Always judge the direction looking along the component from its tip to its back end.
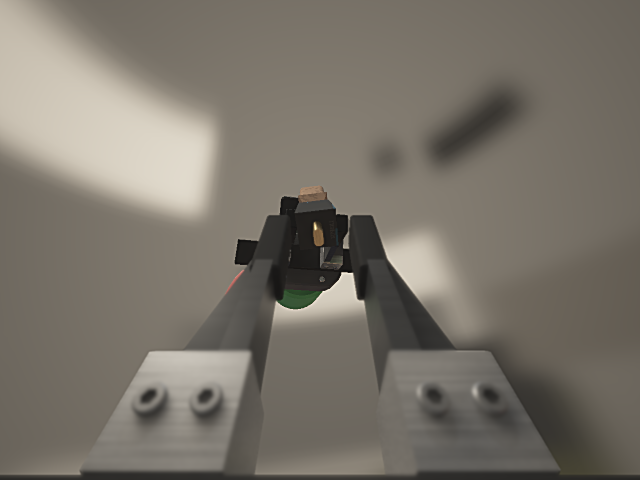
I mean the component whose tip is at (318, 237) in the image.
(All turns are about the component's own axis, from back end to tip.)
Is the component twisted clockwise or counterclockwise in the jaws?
Counterclockwise
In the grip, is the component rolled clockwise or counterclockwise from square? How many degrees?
Counterclockwise, 14 deg
